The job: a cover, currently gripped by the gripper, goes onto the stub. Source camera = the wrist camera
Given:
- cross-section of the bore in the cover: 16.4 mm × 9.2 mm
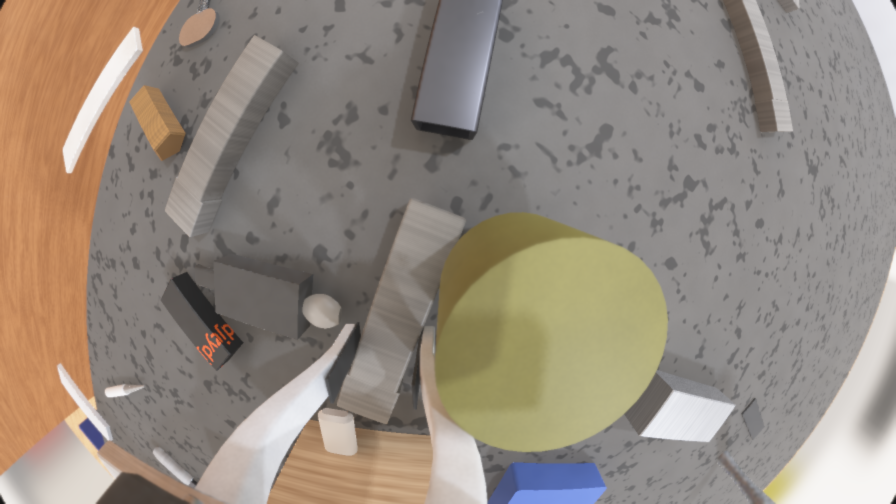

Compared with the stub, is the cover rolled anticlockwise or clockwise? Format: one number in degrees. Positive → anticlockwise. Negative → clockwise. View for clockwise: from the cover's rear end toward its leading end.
0
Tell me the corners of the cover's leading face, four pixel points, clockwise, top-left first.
(345, 387), (391, 404), (386, 425), (335, 406)
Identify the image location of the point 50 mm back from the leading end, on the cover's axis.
(404, 296)
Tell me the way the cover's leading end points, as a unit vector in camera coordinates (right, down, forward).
[-0.37, 0.92, 0.15]
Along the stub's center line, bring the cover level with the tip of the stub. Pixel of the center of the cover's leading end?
(365, 414)
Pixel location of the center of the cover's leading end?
(364, 405)
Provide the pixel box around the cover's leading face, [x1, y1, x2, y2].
[335, 387, 391, 425]
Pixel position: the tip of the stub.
(334, 412)
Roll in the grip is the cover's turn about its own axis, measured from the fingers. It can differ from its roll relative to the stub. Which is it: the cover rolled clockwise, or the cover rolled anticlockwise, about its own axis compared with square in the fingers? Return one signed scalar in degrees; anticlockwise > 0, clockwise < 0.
1
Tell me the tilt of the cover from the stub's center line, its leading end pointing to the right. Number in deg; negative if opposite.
-18
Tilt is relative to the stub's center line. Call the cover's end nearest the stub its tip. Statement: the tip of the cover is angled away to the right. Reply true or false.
false
